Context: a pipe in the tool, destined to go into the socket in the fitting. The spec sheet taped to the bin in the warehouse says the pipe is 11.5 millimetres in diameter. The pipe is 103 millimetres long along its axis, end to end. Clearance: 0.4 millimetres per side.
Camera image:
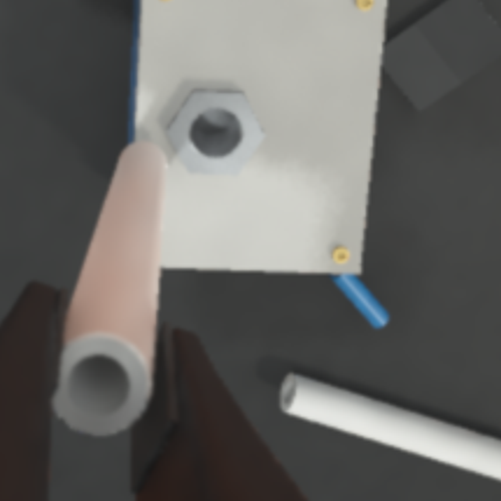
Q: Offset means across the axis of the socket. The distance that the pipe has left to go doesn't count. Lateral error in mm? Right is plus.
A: -17.8 mm

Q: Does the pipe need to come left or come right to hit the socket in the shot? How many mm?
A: Right, 17.8 mm

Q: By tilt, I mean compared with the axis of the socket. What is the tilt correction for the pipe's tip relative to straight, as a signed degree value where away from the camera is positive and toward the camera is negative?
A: -9°

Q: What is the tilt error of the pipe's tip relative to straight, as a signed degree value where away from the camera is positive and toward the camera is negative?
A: +9°

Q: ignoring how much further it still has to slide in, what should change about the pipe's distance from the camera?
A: make it closer

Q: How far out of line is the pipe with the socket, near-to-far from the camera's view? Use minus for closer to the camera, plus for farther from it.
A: +5.8 mm

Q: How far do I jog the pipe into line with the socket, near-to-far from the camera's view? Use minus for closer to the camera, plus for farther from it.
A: -5.8 mm
